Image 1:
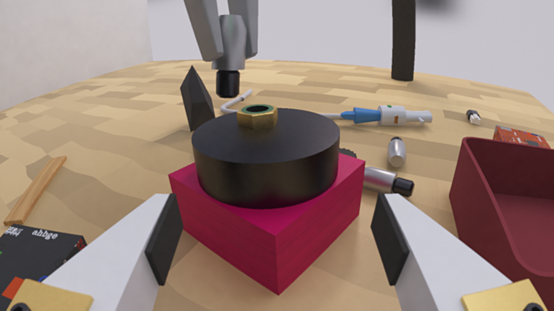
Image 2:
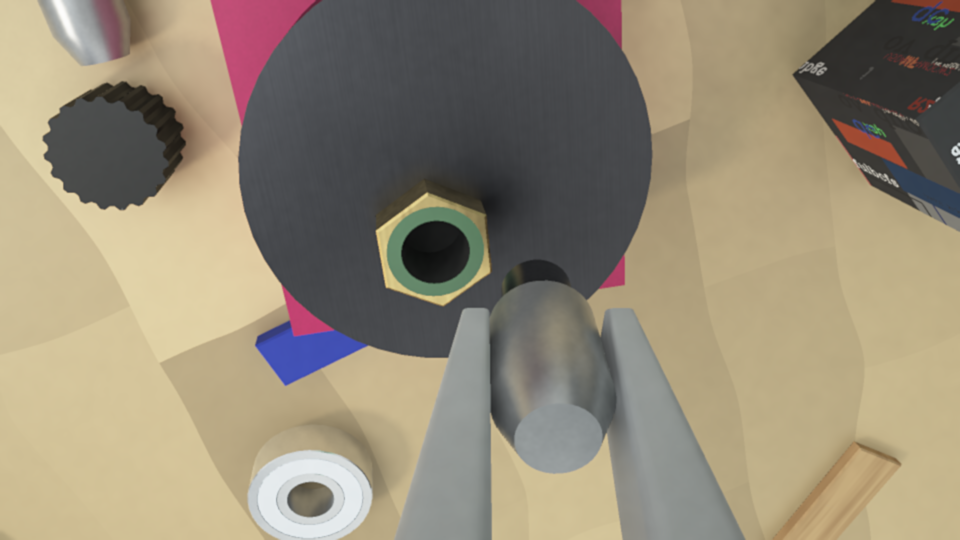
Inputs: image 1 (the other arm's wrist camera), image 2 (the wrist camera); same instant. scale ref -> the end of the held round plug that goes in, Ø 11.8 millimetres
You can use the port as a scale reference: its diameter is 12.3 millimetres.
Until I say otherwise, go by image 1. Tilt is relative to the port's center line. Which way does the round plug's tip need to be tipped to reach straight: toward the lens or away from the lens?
Away from the lens, by 5°.
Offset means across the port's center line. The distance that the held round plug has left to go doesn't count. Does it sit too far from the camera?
No.
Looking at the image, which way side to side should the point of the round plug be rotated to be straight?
Right
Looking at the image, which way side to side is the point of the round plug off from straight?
Left
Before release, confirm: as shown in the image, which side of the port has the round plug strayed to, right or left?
Left
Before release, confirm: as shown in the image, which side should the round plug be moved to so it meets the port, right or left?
Right
